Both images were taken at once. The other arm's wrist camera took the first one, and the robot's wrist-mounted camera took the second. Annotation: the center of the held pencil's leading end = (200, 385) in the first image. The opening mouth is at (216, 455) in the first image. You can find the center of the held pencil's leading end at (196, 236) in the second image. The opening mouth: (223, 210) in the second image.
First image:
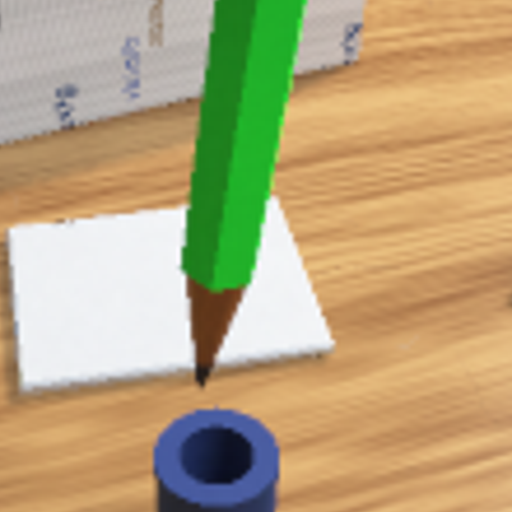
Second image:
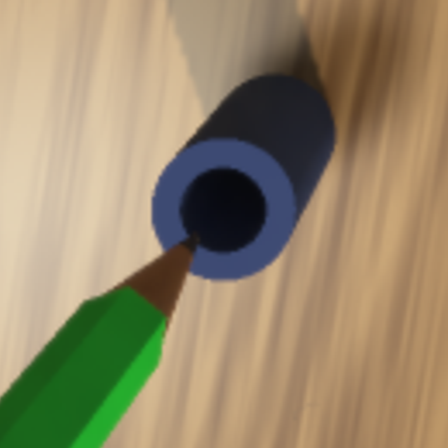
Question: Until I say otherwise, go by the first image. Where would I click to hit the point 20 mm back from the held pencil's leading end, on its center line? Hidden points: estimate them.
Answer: (223, 238)

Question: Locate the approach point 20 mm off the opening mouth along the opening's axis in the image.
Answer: (218, 323)

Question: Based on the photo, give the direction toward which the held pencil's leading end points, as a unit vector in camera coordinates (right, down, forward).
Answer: [-0.16, 0.73, 0.67]

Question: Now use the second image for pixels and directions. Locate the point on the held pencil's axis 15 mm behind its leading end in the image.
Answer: (131, 319)

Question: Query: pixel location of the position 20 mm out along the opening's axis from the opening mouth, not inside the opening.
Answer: (166, 294)

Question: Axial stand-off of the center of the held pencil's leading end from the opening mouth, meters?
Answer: 0.012 m

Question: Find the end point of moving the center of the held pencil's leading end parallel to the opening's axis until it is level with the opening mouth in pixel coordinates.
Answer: (227, 192)

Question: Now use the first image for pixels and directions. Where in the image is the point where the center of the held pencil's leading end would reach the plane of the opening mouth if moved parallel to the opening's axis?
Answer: (201, 458)

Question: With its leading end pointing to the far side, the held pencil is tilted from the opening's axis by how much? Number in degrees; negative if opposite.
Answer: +2

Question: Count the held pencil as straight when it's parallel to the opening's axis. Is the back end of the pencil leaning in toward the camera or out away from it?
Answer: toward

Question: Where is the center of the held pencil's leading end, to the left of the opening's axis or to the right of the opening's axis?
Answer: left

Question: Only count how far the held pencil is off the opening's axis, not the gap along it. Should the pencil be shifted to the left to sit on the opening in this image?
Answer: No

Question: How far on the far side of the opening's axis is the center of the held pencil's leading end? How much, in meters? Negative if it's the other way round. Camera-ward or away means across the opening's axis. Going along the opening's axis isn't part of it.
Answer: -0.001

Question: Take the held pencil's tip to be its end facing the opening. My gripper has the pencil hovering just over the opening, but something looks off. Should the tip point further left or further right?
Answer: Further right.
